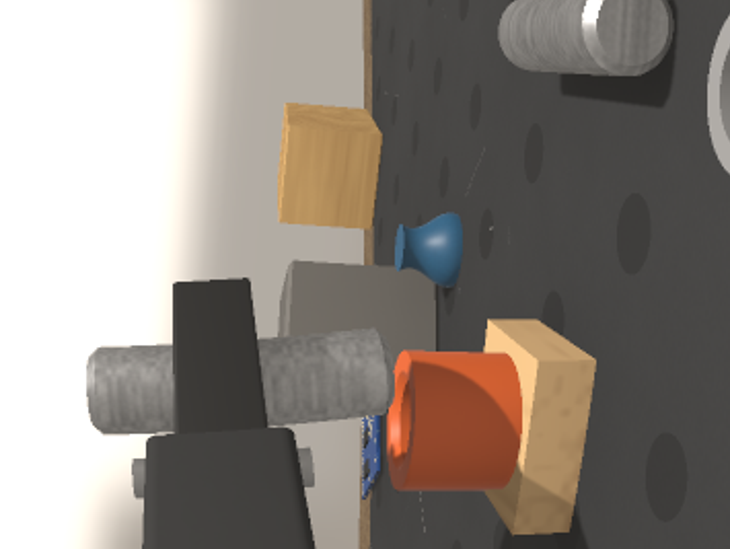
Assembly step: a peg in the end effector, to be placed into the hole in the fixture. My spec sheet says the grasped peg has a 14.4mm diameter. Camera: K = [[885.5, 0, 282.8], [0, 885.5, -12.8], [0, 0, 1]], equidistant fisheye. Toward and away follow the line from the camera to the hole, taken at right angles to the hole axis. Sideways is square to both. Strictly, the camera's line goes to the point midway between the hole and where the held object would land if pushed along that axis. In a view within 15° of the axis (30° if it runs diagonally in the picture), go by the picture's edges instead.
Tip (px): (387, 370)
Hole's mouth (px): (400, 420)
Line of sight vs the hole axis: 79 degrees
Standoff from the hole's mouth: 5.2 mm
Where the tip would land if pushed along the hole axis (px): (419, 371)
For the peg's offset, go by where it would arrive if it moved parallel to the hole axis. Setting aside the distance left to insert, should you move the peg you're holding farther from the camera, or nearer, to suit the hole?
Farther
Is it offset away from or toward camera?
Toward
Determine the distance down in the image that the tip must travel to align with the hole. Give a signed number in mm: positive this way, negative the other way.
8.6
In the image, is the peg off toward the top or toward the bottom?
Top
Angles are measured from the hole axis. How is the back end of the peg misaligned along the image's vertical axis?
Tilted down
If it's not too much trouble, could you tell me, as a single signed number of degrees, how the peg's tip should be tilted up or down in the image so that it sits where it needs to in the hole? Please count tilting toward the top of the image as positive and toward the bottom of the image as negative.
-9°
